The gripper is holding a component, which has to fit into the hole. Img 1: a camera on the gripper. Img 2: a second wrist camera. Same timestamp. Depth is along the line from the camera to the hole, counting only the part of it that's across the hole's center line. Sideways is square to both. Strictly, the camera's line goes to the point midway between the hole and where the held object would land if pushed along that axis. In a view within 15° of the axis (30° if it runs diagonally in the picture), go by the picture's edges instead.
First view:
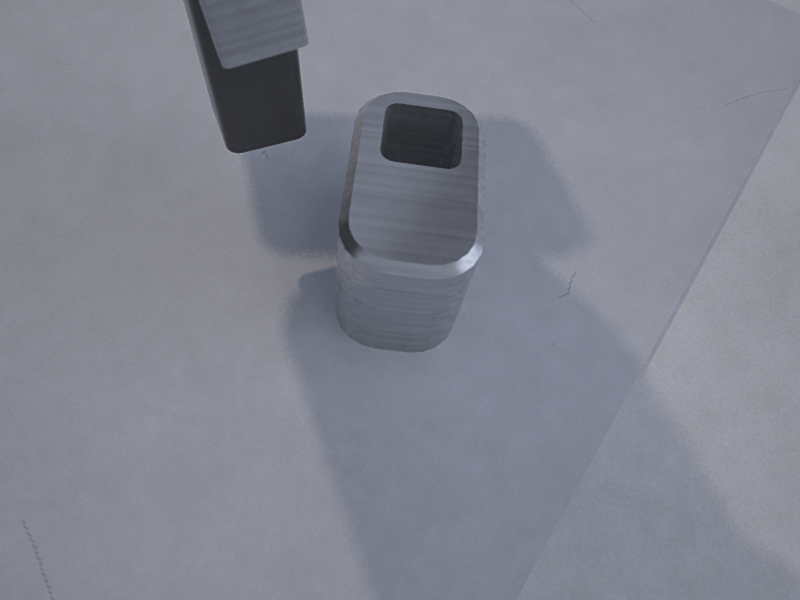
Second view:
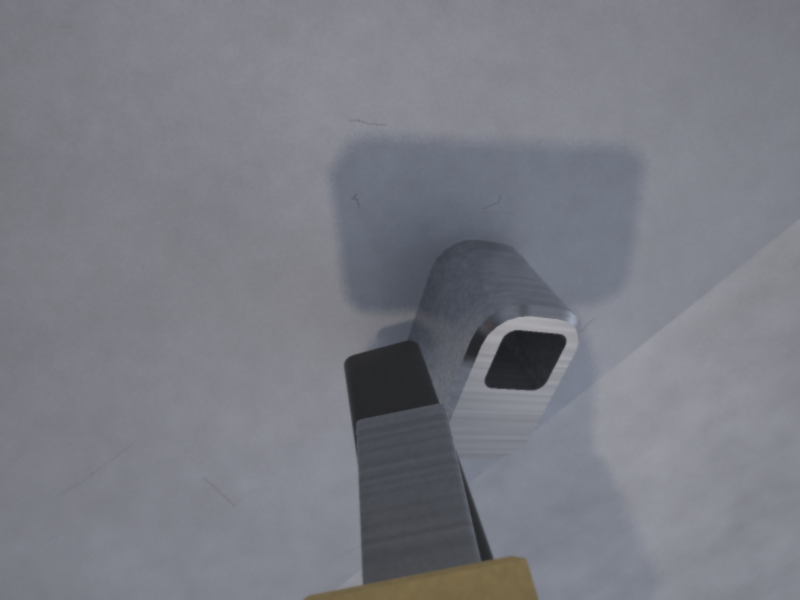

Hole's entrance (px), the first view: (422, 135)
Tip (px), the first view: (259, 117)
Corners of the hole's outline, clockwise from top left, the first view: (386, 101), (463, 112), (461, 170), (378, 159)
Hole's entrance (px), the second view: (525, 361)
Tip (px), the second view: (387, 377)
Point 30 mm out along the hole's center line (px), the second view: (600, 472)
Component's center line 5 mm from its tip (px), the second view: (391, 394)
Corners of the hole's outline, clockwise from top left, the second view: (506, 328), (571, 334), (542, 391), (480, 387)
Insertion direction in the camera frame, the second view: [-0.23, -0.53, 0.81]
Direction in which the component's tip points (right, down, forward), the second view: [-0.18, -0.53, 0.83]
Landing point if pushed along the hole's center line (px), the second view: (384, 368)
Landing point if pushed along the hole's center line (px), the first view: (260, 128)

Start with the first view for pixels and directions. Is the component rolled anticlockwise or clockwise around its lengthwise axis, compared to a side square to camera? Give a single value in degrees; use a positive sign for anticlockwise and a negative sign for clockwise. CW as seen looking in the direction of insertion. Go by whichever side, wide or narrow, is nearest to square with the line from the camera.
8

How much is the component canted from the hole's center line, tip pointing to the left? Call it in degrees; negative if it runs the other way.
-3

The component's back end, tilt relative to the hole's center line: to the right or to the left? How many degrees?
3 deg left

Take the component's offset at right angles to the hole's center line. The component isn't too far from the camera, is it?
No, it isn't.

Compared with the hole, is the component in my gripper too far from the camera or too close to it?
It's too close to the camera.

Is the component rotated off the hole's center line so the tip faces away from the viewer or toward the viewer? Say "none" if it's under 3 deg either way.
none

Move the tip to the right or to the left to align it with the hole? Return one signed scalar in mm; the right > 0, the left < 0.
31

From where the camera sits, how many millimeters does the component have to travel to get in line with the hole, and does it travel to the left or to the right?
31 mm, to the right

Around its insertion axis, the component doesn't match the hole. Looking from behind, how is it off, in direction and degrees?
Counter-clockwise by 26°

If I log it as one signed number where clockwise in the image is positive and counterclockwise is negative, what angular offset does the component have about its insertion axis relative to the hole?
-26°

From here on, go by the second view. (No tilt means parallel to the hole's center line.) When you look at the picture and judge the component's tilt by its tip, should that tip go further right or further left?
The tip should go further left.

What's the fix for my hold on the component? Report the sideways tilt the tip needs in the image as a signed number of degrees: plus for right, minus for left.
-2°
